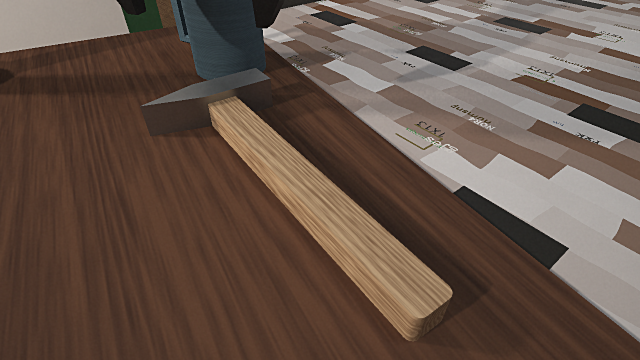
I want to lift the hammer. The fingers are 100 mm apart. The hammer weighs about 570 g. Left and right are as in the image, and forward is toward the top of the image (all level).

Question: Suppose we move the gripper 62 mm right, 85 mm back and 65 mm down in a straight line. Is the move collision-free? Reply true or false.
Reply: true
